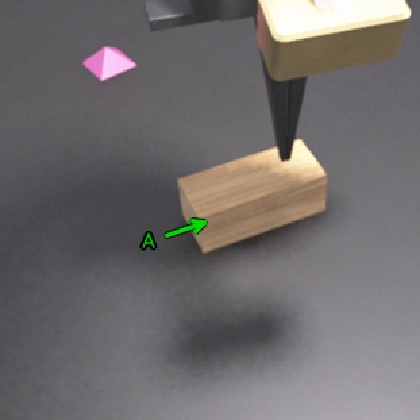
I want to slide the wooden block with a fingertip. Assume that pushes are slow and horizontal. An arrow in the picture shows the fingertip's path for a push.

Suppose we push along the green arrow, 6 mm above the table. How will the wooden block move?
It slides along with almost no turn.

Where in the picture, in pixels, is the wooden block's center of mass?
(252, 195)

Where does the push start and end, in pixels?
From (166, 235) to (204, 222)
